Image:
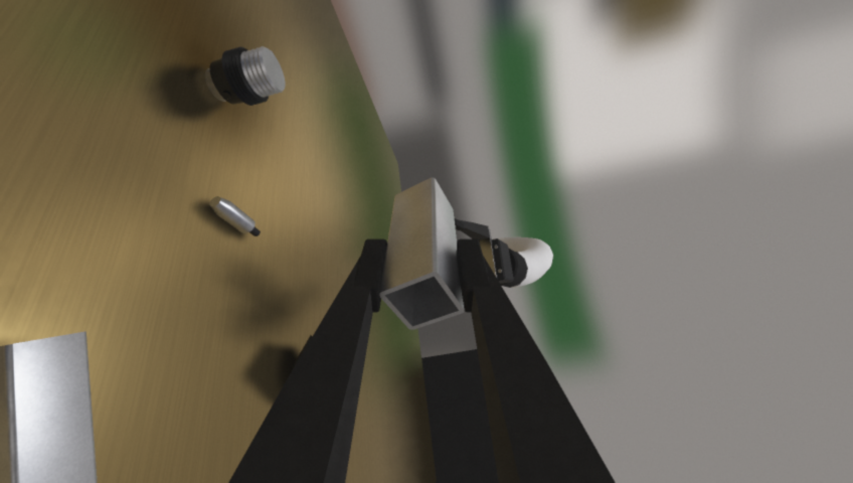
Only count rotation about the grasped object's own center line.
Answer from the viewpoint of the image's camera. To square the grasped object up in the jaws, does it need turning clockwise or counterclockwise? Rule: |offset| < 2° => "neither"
clockwise
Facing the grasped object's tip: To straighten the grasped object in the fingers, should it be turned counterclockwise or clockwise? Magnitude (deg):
counterclockwise, 29°
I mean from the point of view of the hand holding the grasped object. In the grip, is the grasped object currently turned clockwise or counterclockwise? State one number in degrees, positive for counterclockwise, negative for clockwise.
29
